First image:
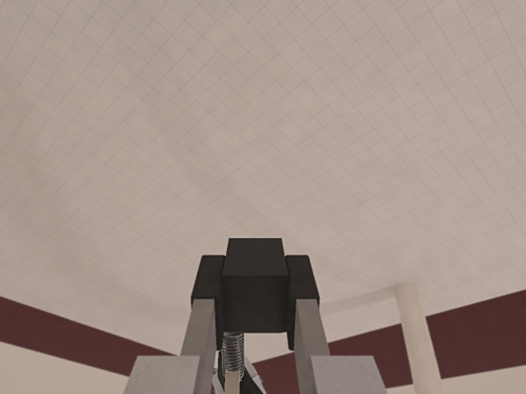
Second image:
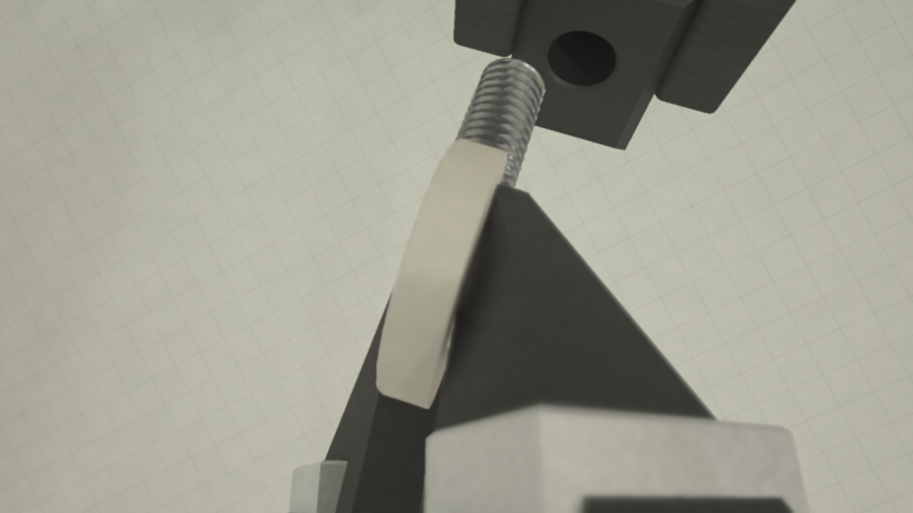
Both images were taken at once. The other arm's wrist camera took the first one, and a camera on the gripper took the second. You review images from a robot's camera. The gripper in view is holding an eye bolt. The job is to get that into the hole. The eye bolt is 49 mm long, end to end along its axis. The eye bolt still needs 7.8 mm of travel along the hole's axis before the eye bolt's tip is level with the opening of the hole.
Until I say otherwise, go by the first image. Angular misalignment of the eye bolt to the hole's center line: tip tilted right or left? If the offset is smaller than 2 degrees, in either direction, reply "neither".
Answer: neither
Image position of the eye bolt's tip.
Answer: (232, 328)
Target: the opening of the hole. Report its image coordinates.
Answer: (252, 313)
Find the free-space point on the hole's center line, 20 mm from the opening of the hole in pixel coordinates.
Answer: (253, 353)
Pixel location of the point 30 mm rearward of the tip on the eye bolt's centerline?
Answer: (233, 386)
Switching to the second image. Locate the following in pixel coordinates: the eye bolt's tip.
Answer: (513, 82)
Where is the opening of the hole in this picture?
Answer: (580, 62)
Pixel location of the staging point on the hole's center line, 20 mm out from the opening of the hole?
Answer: (552, 161)
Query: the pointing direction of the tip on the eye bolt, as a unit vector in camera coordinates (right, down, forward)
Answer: [0.29, -0.84, 0.46]
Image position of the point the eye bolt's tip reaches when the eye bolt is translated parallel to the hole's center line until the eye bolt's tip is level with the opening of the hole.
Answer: (525, 47)
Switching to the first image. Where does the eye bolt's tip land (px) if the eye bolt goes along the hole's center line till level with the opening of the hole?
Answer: (232, 312)
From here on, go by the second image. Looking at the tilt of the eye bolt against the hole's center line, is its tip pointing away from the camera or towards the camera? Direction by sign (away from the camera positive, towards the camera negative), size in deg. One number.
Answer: 0
